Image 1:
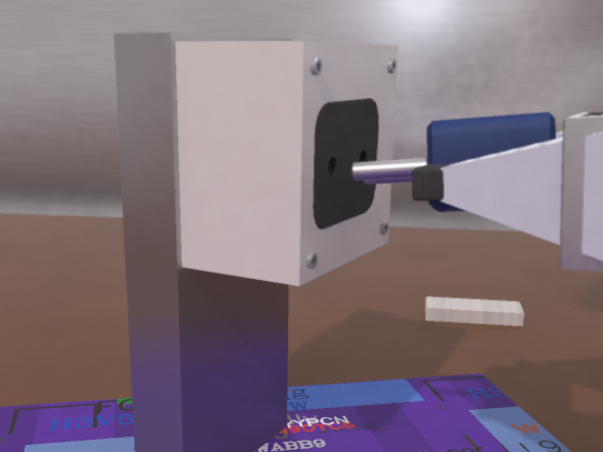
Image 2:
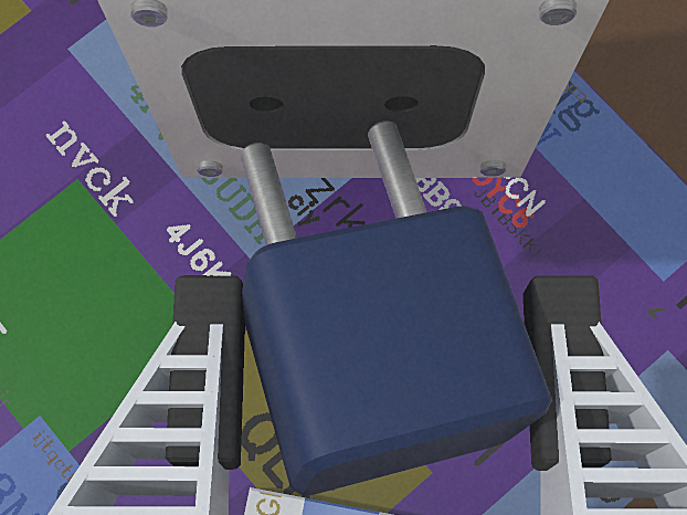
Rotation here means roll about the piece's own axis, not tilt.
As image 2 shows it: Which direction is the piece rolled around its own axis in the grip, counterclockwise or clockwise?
Clockwise
